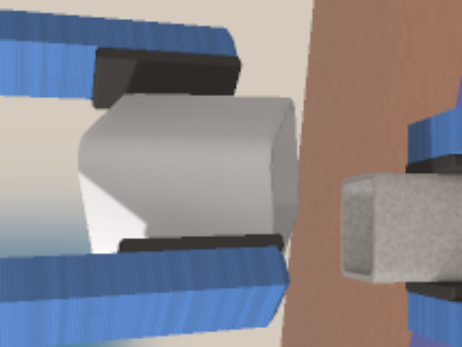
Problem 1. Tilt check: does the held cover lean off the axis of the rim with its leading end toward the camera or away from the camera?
toward
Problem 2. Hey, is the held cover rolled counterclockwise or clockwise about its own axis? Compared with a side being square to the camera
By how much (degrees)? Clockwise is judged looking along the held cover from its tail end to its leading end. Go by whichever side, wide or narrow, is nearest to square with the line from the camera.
24° clockwise
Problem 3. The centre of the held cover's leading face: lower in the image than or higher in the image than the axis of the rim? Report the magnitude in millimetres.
8 mm higher
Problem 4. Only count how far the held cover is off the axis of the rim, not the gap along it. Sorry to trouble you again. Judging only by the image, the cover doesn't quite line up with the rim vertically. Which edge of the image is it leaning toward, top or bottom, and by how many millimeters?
Top, 8 mm
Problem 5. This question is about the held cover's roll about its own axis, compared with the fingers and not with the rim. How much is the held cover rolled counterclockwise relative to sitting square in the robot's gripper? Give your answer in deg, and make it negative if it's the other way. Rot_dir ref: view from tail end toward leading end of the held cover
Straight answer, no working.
31
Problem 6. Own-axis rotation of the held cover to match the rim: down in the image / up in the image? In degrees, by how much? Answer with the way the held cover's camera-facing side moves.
27° up
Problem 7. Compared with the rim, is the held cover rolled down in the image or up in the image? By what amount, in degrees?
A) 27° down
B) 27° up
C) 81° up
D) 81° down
A
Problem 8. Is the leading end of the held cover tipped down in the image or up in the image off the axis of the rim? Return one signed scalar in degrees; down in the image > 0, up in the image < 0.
0
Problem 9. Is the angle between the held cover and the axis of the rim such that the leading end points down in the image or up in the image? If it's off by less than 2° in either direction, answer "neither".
neither
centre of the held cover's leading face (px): (286, 180)
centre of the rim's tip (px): (356, 227)
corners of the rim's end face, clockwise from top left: (341, 179), (375, 171), (375, 284), (341, 276)
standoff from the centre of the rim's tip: 12 mm
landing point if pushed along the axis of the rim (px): (356, 181)
